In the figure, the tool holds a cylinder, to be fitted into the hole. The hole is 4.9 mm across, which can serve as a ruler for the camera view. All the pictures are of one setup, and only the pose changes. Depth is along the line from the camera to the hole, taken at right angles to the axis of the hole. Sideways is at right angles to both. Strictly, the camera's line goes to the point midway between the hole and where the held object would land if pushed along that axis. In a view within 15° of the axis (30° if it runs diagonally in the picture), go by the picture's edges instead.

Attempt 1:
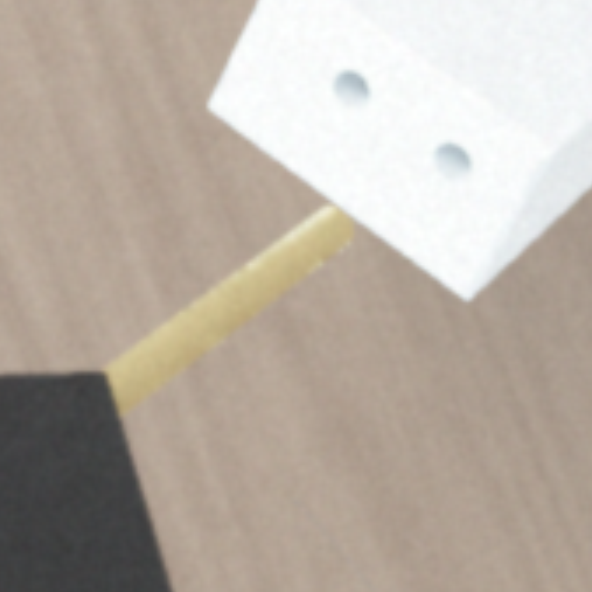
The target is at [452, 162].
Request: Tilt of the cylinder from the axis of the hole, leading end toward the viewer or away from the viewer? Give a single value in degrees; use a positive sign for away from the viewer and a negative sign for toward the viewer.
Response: 1
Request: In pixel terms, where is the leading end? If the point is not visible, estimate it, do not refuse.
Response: [335, 226]

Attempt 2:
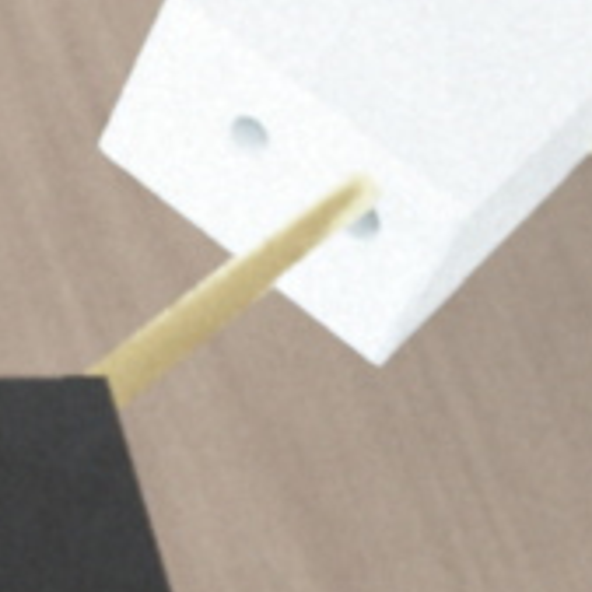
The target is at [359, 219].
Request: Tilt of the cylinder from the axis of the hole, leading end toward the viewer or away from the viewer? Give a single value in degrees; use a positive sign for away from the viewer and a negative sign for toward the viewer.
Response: -1
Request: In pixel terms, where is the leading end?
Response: [363, 186]

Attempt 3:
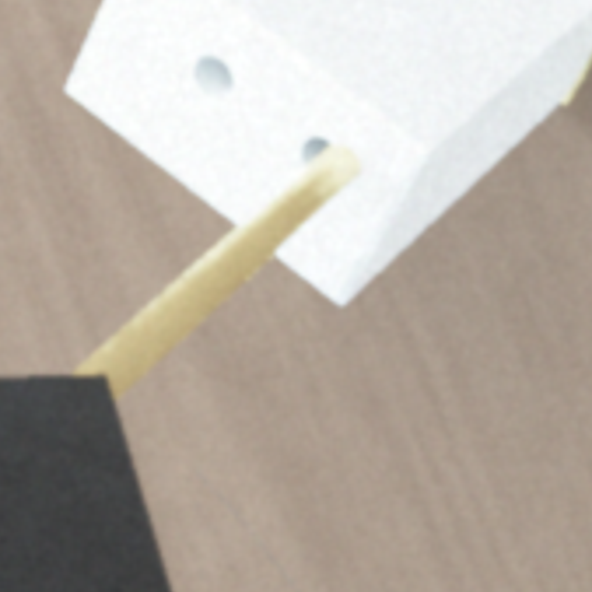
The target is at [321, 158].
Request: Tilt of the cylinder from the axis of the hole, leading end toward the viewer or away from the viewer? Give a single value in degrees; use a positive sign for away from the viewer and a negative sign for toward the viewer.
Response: -1
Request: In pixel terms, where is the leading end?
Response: [343, 162]

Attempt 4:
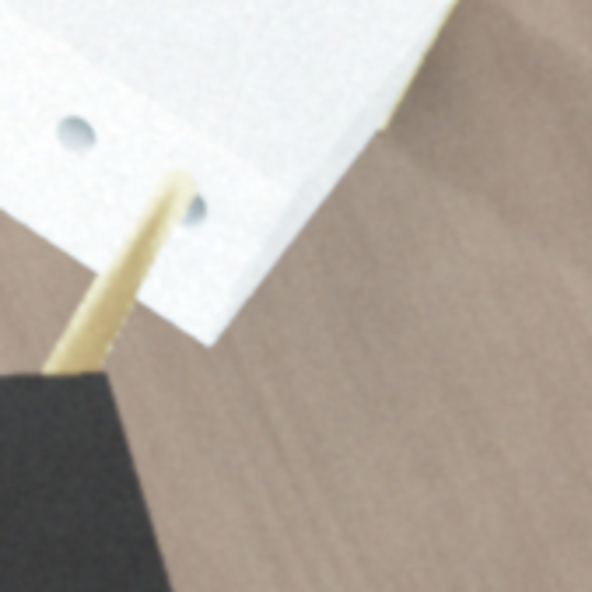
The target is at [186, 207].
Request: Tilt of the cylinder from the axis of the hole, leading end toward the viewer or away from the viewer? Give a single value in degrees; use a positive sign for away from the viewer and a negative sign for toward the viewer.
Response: 9
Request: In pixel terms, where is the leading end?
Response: [177, 184]

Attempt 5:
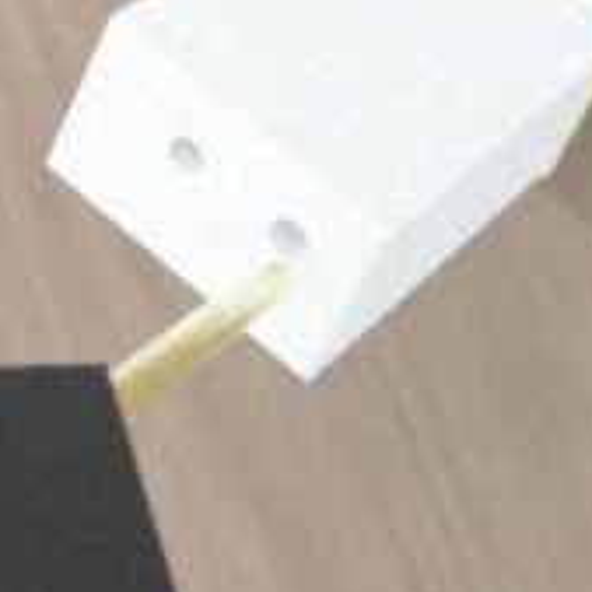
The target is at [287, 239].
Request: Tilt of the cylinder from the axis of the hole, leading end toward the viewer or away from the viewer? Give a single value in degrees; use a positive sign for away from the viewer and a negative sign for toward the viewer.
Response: 15
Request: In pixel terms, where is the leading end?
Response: [274, 280]

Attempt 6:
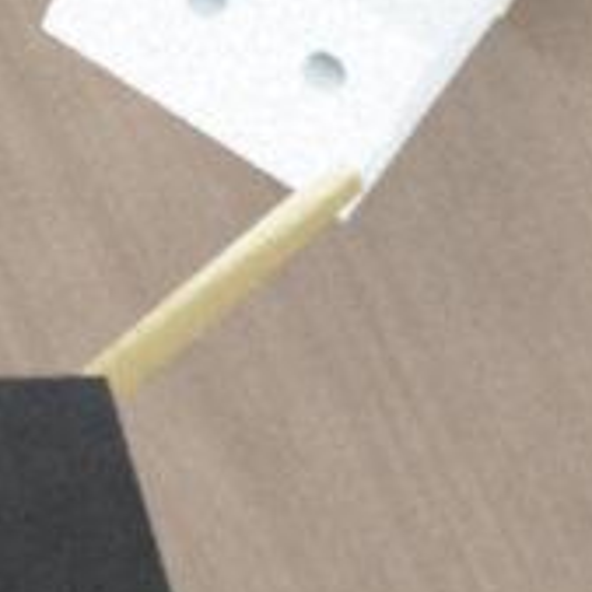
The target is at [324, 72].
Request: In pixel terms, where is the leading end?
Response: [345, 179]

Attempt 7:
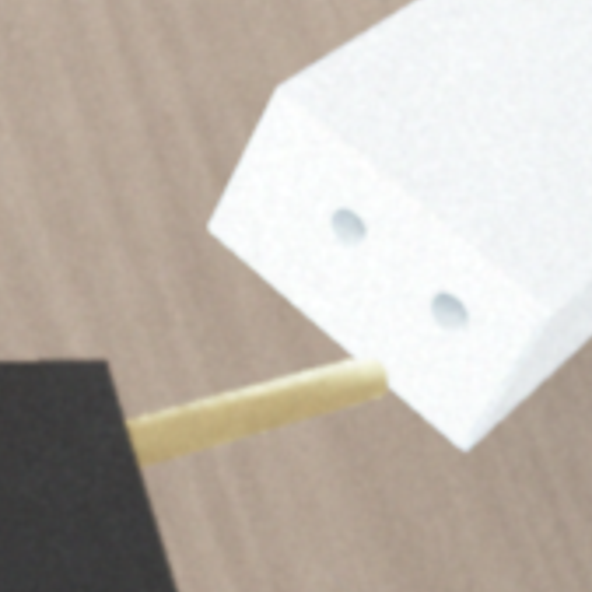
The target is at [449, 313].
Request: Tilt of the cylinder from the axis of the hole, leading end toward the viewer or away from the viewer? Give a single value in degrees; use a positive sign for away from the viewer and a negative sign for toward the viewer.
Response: 14
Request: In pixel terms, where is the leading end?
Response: [372, 377]
